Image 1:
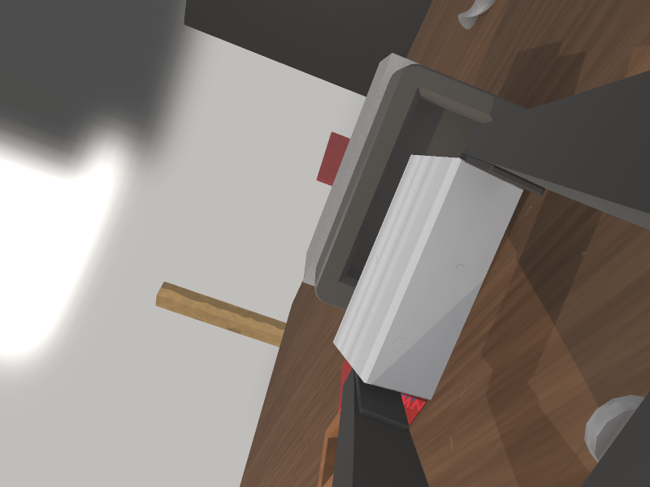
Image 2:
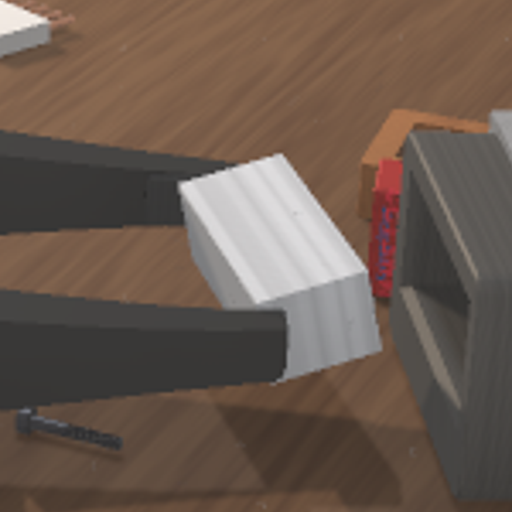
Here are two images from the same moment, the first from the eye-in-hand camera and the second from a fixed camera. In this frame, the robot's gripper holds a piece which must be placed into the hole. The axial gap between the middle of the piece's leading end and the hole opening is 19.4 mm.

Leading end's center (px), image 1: (399, 261)
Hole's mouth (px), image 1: (418, 205)
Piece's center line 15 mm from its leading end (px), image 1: (426, 275)
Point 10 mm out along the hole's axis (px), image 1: (425, 212)
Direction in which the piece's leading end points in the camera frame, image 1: [-0.29, -0.20, 0.93]
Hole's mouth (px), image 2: (433, 294)
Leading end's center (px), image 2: (330, 248)
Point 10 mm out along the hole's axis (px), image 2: (385, 293)
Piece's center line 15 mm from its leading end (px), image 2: (263, 268)
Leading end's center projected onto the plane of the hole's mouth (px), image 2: (422, 250)
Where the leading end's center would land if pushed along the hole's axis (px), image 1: (390, 241)
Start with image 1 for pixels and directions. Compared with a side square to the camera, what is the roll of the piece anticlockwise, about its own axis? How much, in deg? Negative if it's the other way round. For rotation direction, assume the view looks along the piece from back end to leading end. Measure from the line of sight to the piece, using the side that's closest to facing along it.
7
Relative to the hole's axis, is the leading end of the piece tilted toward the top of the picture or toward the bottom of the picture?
Down
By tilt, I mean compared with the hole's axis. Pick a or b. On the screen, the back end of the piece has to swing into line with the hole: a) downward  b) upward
a
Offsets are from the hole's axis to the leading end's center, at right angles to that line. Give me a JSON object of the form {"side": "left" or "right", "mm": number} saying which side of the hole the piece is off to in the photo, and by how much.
{"side": "left", "mm": 8.2}
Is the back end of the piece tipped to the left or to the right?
right
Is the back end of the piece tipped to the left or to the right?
right
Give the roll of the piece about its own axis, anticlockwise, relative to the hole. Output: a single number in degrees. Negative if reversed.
-3
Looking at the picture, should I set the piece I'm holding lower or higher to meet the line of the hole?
higher
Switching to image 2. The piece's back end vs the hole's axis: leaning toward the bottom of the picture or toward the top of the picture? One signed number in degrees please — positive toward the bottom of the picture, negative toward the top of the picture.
17
